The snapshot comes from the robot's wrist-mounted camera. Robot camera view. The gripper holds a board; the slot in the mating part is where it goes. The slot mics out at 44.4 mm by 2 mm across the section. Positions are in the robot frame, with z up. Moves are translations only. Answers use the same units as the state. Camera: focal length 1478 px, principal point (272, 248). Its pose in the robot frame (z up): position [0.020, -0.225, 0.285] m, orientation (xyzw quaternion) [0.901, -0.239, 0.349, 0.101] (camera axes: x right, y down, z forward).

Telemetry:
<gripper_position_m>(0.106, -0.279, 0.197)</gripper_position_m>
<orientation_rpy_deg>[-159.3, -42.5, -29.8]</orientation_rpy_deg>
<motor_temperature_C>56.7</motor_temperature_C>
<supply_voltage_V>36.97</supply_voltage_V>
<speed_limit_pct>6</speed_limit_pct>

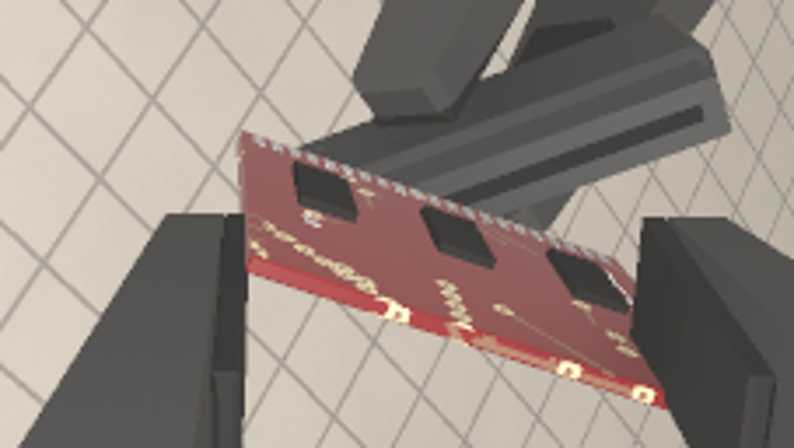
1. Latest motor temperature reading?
56.7 C
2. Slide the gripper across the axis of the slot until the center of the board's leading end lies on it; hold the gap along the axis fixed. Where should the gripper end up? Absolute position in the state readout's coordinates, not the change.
(0.112, -0.280, 0.203)
